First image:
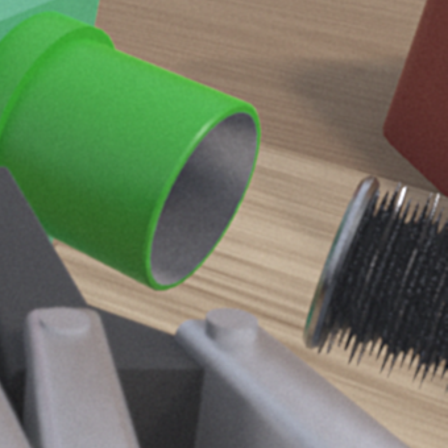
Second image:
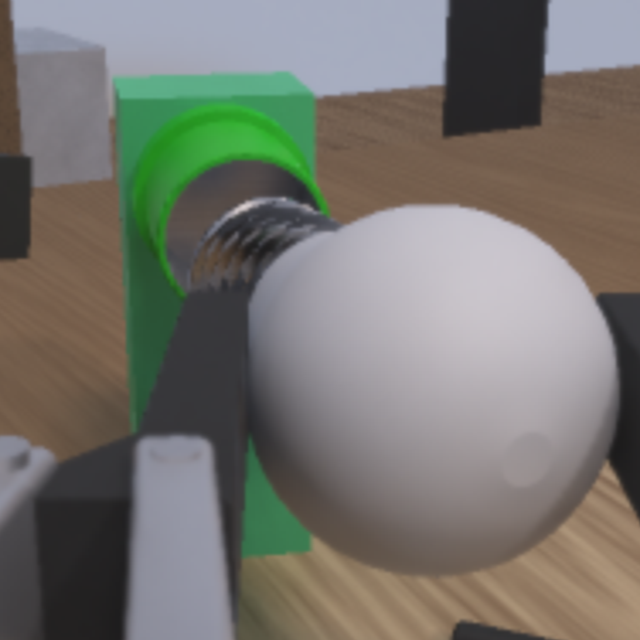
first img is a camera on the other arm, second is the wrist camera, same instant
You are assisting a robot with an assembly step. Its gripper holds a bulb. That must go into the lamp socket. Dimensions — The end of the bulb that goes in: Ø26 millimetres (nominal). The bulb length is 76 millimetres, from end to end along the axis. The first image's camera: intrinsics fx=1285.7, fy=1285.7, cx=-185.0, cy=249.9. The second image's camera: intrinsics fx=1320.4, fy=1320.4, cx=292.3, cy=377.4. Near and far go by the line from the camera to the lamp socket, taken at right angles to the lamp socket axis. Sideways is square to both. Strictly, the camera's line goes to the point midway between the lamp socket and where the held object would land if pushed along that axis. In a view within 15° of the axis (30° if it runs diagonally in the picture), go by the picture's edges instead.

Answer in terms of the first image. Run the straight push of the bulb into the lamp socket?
Not yet. Swing the bulb's rear end 7° toward the bottom of the picture and 10° toward the viewer, pivoting on its leading end. Then slide it straight in.
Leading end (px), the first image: (333, 260)
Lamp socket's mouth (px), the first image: (205, 200)
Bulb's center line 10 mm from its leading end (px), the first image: (409, 285)
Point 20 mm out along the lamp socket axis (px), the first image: (333, 259)
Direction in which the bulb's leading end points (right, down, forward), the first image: [-0.84, -0.32, 0.43]
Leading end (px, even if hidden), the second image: (263, 275)
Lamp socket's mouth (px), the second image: (245, 239)
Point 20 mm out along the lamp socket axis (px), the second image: (263, 274)
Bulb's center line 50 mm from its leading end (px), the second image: (413, 379)
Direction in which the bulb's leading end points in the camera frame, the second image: [-0.38, -0.32, 0.87]
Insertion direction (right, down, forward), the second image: [-0.17, -0.36, 0.92]
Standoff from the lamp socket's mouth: 20.0 mm
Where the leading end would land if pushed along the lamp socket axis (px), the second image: (245, 240)
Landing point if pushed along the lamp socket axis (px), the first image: (204, 201)
